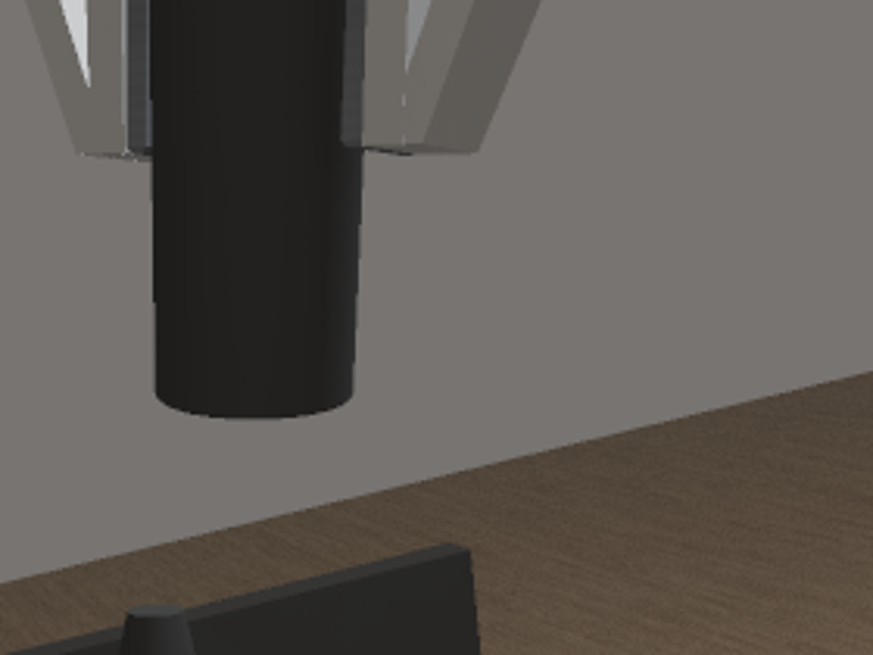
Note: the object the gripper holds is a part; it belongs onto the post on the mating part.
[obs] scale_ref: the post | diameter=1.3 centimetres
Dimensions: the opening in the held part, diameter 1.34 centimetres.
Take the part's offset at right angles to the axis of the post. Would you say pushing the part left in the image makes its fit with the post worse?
No
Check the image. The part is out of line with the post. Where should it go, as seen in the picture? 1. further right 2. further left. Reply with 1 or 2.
2
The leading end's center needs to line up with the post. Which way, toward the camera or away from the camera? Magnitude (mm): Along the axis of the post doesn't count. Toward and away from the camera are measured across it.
25 mm toward
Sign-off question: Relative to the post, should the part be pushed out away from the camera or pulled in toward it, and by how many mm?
In toward the camera, 25 mm
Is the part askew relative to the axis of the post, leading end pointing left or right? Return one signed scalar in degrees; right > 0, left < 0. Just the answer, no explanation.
-1
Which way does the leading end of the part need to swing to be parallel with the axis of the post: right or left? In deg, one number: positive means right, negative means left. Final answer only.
1
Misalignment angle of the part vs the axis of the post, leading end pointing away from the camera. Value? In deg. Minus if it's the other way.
8
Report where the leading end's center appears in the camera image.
(253, 395)
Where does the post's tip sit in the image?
(155, 610)
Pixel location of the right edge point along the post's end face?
(184, 609)
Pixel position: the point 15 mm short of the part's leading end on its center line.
(256, 189)
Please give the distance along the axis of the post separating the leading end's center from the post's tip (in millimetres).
11
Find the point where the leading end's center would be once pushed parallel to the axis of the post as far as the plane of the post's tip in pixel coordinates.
(254, 541)
